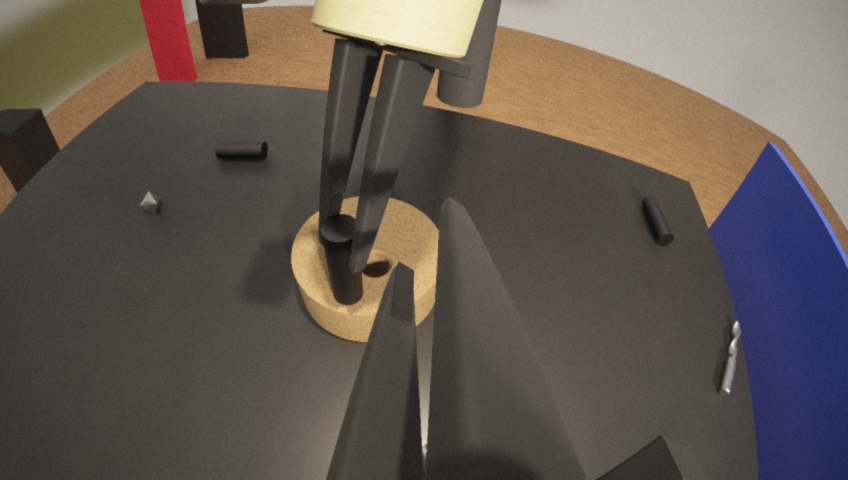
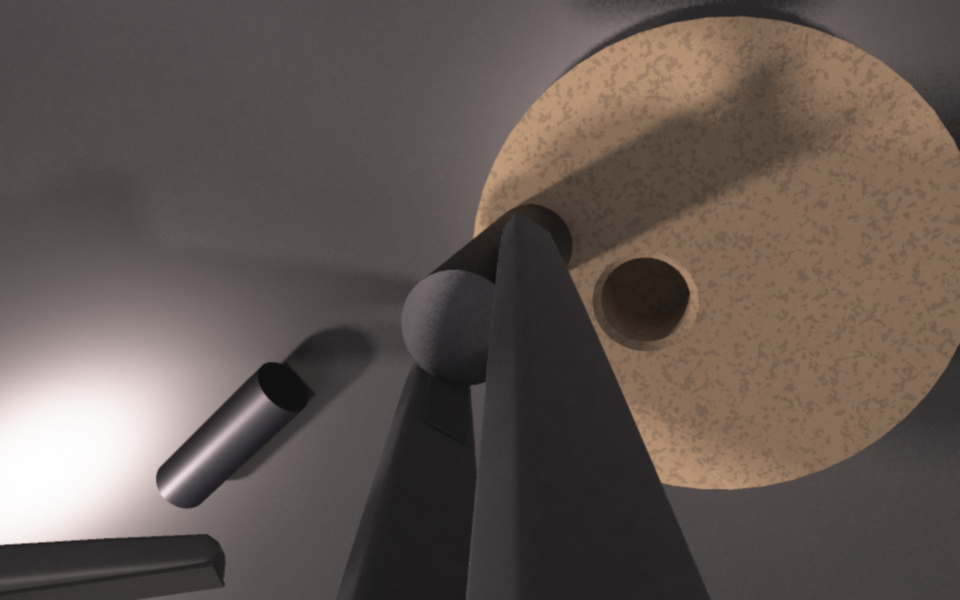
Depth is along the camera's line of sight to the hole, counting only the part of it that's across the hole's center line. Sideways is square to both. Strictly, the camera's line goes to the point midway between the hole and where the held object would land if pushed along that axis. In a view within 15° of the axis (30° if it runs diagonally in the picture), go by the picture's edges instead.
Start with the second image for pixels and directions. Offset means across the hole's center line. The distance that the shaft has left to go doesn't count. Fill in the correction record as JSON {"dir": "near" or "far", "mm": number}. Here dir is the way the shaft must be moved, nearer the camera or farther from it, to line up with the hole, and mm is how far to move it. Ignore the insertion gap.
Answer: {"dir": "far", "mm": 1.4}
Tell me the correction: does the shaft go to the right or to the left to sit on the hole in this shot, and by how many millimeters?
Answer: To the right, 32.8 millimeters
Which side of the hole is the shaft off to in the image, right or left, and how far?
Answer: Left, 32.8 mm
